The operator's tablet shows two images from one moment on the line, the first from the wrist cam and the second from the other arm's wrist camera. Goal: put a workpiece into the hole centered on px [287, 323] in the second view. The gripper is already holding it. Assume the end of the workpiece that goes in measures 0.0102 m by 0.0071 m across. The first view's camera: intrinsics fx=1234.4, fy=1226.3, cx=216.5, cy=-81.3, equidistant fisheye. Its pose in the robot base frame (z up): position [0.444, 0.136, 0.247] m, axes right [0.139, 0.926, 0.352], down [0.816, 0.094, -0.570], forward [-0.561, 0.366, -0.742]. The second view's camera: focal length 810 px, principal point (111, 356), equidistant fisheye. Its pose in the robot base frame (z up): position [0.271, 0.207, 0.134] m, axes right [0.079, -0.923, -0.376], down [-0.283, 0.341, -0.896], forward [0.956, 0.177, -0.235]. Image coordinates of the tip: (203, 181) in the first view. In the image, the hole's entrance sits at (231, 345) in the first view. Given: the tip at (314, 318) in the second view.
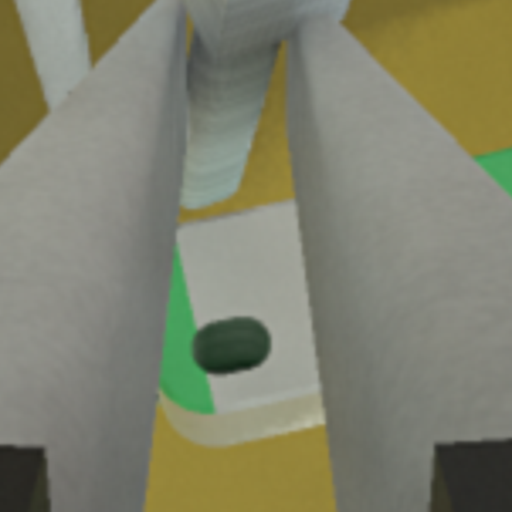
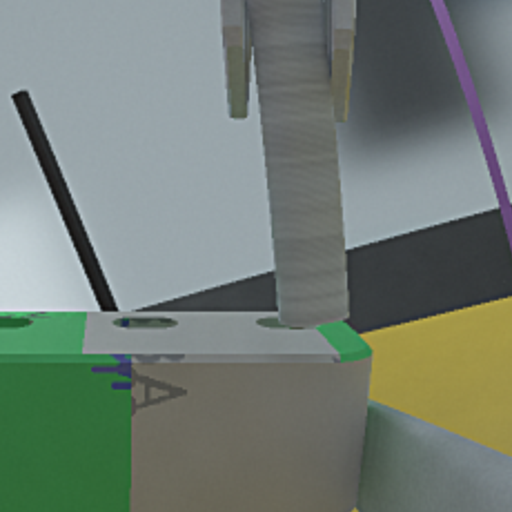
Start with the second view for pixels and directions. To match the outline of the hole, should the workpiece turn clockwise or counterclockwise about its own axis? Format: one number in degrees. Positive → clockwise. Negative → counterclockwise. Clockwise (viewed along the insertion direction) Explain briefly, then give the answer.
Across its tip, its midline runs from (281, 324) to (345, 312)
Matched to the hole, that would run from (279, 322) to (348, 314)
So it's rolled about 12° counterclockwise
=> +12
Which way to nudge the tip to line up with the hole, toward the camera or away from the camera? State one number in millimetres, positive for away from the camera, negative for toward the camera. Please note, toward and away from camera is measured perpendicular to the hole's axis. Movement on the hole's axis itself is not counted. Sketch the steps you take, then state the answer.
The second view: tip at (314, 318), hole at (287, 323)
The first view: tip at (203, 181), hole at (231, 345)
Let g be the gap along the axis, d the offset away from the second view's camera, and s the offset to the right in the second view
s ≈ 4.0 mm
In the second view it looks 0.9 mm out along the axis: 0.97 g + 0.24 d = 0.9
In the first view it looks 22.9 mm out along the axis: 0.25 g - 0.97 d + 0.06 s = 22.9
Solving: g = 6.3 mm, d = -21.7 mm
=> +21.7
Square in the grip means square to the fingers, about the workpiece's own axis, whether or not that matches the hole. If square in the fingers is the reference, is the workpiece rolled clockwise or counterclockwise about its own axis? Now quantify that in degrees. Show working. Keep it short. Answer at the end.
Across its tip, its midline runs from (281, 324) to (345, 312)
Square in the fingers, that would run from (278, 320) to (349, 316)
So it's rolled about 24° counterclockwise
=> Counterclockwise, 24 degrees
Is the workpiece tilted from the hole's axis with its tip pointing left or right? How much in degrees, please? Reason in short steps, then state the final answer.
Tip at (314, 318)
30 mm back along its center line: (295, 101)
If it were straight, that would be at (323, 100)
The difference has a component of 27.5 px left
At about 7.45 px/mm, that's 27.5 / 7.45 = 3.7 mm
Its rear end leans asin(3.7 / 30) = 7° that way, so its tip points right
=> Right, 7 degrees
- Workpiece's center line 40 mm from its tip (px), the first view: (237, 36)
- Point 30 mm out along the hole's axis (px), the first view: (227, 280)
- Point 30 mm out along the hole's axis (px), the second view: (295, 142)
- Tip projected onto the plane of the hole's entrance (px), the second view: (311, 361)
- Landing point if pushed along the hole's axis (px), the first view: (205, 197)
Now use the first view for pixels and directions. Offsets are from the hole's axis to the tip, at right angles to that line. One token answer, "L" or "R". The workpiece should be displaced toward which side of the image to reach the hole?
R
